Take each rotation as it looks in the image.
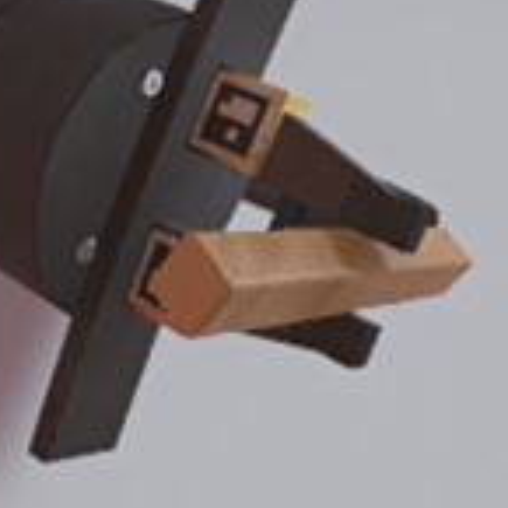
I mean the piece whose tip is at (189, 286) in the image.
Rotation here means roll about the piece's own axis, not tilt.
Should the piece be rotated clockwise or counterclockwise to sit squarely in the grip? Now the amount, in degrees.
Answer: Counterclockwise, 24°
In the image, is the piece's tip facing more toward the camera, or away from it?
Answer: Toward
